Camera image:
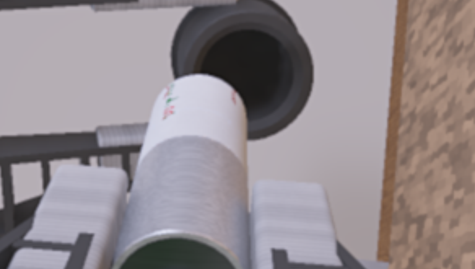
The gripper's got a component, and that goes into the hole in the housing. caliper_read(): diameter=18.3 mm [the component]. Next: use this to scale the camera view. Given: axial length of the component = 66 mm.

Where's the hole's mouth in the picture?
[247, 77]
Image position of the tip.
[198, 119]
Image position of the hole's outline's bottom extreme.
[246, 123]
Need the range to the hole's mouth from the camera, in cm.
17.6 cm
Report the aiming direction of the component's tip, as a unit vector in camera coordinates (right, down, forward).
[0.10, -0.37, 0.92]
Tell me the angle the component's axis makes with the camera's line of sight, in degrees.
20
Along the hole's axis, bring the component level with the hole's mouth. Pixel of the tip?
[195, 106]
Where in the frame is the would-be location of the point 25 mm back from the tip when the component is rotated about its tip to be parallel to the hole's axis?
[207, 158]
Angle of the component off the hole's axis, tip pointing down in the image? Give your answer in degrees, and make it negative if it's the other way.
-5
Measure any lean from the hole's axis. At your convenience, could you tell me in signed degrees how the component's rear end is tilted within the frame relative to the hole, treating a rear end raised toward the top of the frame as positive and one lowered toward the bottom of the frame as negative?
-5°
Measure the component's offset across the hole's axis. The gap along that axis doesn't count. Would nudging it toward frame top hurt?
No
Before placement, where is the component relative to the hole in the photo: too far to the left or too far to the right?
It's too far to the left.
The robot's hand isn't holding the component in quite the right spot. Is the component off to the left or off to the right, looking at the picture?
It's off to the left.
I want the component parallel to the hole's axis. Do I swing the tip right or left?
Left
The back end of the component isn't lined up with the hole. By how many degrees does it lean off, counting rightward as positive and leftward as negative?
-6°
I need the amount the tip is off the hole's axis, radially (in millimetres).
12.1
